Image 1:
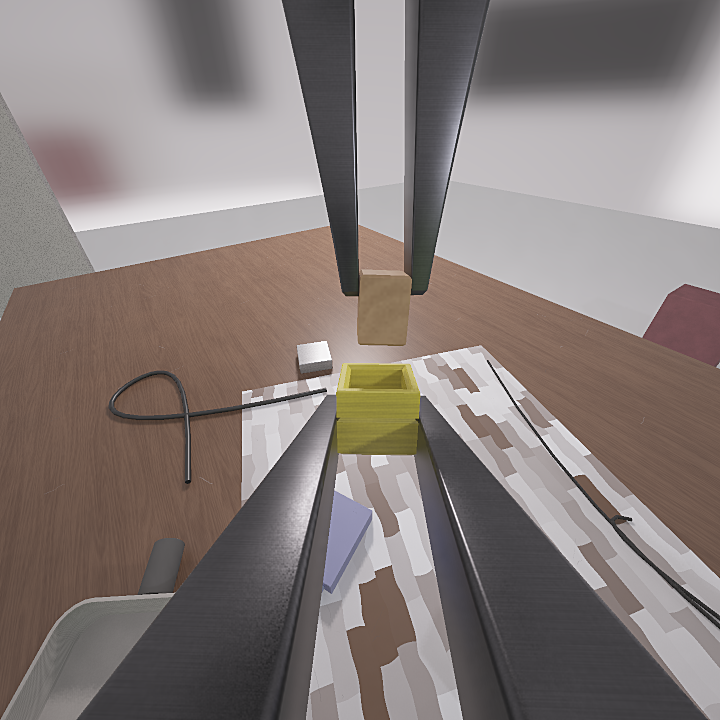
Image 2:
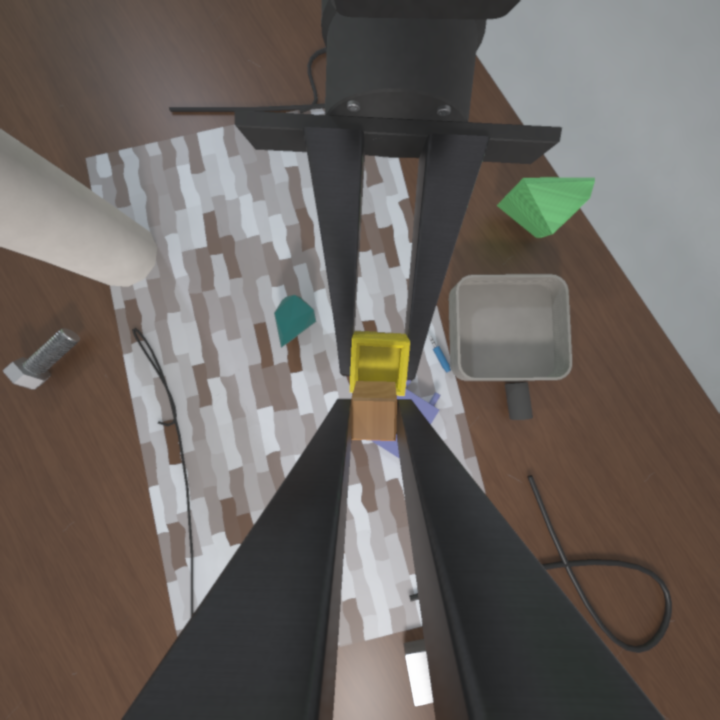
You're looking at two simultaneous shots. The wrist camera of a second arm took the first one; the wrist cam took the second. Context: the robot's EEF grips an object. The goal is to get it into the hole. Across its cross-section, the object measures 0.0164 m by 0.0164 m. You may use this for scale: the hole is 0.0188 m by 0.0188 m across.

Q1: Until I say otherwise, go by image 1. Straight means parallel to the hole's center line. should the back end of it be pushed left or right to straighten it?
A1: left
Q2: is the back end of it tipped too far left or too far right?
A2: right
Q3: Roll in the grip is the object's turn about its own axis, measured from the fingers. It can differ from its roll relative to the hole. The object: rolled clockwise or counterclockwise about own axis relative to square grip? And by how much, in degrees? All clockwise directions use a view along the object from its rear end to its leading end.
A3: 0°
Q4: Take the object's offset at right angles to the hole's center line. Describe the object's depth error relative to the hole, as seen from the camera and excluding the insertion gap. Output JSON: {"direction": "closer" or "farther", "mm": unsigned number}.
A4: {"direction": "farther", "mm": 11.6}
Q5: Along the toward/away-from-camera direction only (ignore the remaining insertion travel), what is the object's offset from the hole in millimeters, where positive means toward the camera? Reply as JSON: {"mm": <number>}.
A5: {"mm": -11.6}
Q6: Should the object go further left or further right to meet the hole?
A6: left
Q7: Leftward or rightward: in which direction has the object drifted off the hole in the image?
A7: Rightward
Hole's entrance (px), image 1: (377, 375)
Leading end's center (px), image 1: (379, 339)
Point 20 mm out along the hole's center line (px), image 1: (378, 317)
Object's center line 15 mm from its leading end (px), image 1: (382, 297)
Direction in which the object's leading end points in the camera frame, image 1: [-0.04, 0.93, 0.36]
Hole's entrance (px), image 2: (379, 367)
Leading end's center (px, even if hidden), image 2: (375, 399)
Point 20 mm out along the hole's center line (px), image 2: (380, 381)
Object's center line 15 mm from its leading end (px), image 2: (374, 411)
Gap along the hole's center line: 9.7 mm
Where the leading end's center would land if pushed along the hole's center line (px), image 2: (375, 391)
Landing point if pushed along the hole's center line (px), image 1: (379, 364)
